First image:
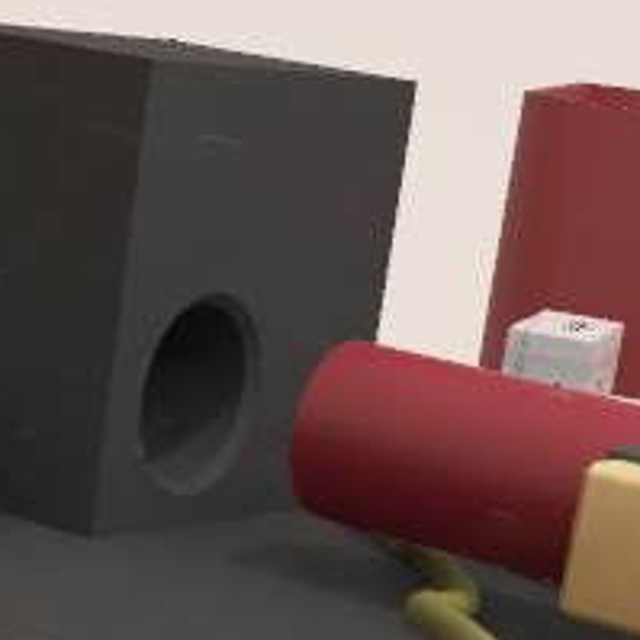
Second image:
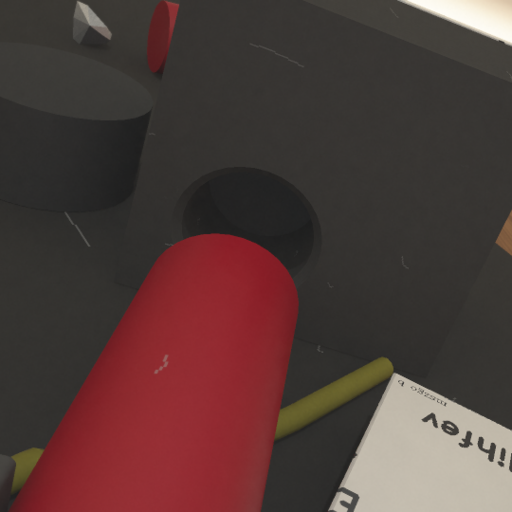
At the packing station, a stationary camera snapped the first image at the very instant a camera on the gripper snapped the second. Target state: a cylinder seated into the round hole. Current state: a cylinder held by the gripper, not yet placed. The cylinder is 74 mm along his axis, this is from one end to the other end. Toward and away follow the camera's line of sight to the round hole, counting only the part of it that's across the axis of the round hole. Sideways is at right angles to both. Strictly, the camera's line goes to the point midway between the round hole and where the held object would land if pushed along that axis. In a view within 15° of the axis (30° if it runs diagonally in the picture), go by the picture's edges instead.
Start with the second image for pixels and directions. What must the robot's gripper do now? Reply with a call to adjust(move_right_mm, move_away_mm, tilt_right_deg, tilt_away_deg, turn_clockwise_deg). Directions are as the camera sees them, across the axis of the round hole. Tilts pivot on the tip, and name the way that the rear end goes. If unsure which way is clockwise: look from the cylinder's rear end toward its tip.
adjust(0.0, 0.0, 0, 0, 0)
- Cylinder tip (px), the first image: (341, 429)
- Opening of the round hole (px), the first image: (202, 395)
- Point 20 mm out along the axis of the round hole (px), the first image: (300, 419)
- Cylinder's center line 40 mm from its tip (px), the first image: (555, 483)
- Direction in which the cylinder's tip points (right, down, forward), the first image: [-0.80, -0.28, 0.52]
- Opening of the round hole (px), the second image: (246, 237)
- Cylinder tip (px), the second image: (222, 301)
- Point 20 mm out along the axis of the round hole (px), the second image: (230, 281)
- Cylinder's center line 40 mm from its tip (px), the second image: (168, 447)
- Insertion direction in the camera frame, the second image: [-0.01, -0.47, 0.88]
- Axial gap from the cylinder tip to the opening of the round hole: 28.0 mm
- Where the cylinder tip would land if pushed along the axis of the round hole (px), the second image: (246, 237)
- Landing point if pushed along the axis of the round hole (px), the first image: (202, 394)
